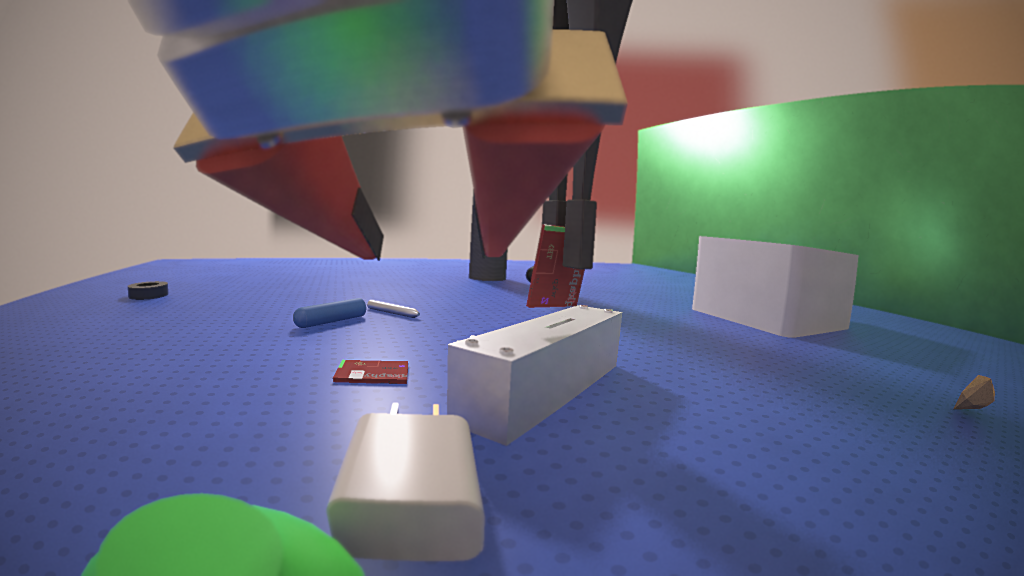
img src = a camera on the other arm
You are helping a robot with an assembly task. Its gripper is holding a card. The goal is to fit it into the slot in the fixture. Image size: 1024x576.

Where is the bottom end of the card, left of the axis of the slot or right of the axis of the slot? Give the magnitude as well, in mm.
Left, 4 mm

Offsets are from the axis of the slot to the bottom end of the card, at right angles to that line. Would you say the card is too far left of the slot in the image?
Yes

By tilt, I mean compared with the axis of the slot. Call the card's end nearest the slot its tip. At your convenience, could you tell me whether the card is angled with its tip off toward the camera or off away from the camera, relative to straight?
Away

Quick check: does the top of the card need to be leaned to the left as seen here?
Yes.

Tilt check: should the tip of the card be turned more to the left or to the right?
right

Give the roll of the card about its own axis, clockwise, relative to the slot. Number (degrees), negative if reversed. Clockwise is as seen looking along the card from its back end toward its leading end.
25

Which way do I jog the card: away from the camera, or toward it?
away
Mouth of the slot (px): (561, 322)
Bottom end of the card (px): (552, 306)
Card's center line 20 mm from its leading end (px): (562, 257)
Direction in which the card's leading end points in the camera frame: [-0.17, 0.95, 0.27]
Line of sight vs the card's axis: 73°
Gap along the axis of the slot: 8 mm
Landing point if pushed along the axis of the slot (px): (550, 326)
